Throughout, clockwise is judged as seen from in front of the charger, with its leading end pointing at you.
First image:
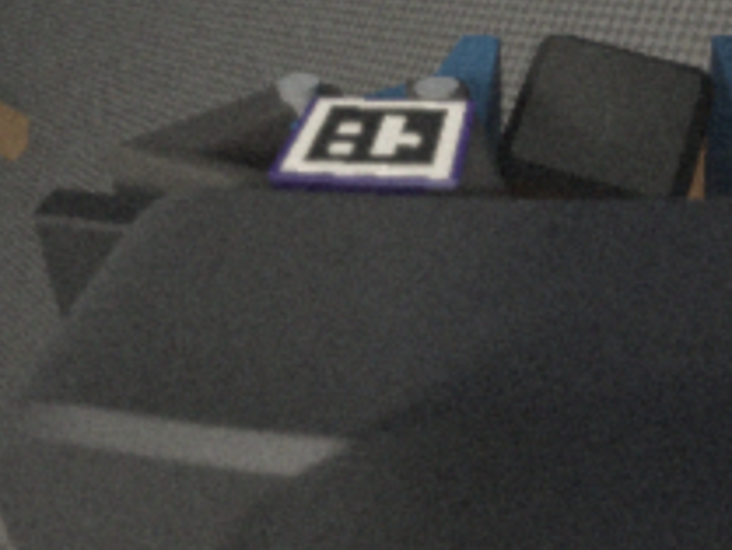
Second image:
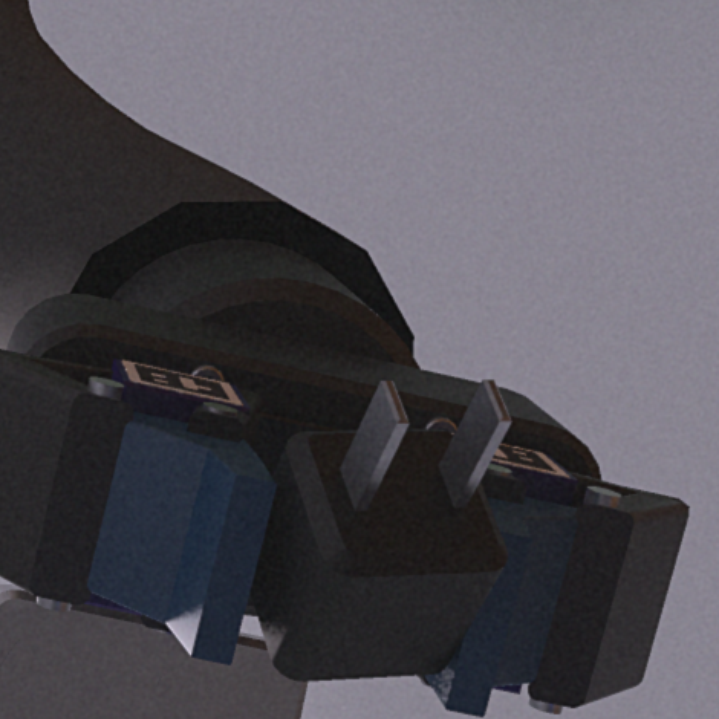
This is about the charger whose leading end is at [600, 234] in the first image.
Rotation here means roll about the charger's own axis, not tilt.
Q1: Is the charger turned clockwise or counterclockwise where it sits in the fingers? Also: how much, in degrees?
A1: Counterclockwise, 17.3°
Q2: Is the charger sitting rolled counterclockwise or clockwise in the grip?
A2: Counterclockwise
